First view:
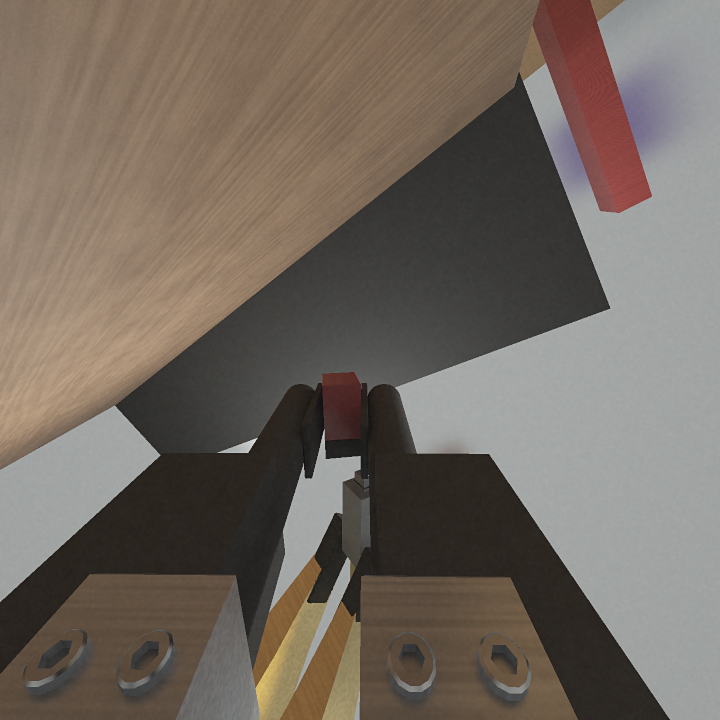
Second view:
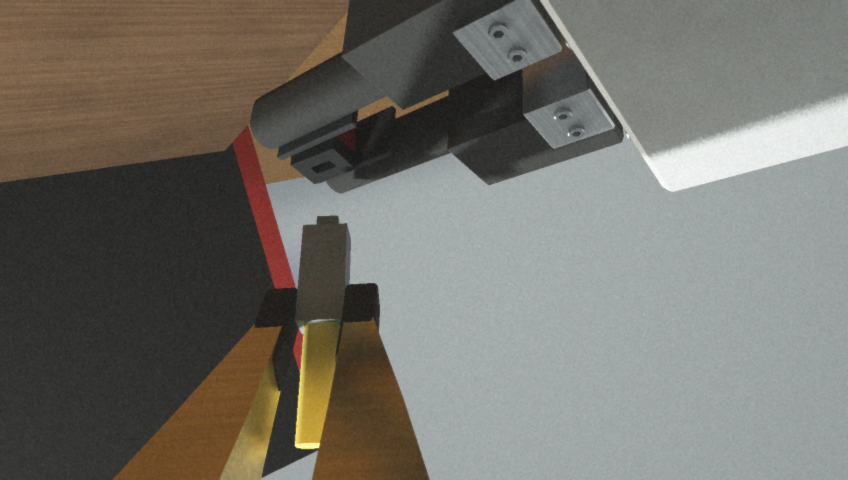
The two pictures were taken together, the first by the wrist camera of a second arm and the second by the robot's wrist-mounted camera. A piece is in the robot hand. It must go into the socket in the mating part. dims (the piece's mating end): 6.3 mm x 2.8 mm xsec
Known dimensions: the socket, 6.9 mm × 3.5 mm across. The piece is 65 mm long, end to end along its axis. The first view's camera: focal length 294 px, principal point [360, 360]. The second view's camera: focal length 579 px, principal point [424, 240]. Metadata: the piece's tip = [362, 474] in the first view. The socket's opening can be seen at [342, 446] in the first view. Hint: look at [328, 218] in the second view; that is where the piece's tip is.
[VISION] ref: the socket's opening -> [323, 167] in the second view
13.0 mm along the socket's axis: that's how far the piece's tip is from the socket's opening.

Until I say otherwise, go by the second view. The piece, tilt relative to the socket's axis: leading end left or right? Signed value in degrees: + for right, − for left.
+1.3
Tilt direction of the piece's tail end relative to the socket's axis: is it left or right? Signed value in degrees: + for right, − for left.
-1.3
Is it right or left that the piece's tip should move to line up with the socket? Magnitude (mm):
2 mm left
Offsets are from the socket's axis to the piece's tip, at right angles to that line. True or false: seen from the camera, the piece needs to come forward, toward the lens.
True
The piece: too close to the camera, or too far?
Too far
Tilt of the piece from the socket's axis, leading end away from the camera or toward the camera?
Away
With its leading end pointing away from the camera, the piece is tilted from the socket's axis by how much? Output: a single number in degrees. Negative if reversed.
+1.7
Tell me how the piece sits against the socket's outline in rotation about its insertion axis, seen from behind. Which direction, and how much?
Clockwise, 26.4 degrees
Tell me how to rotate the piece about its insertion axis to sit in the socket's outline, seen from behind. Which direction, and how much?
Counterclockwise, 26.4 degrees
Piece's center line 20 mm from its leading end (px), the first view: [361, 522]
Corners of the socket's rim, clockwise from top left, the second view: [310, 167], [329, 160], [336, 166], [317, 173]
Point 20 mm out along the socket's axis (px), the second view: [321, 225]
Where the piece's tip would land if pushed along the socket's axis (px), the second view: [329, 181]
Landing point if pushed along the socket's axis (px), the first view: [361, 440]
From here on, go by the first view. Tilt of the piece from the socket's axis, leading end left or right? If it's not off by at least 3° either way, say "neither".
neither
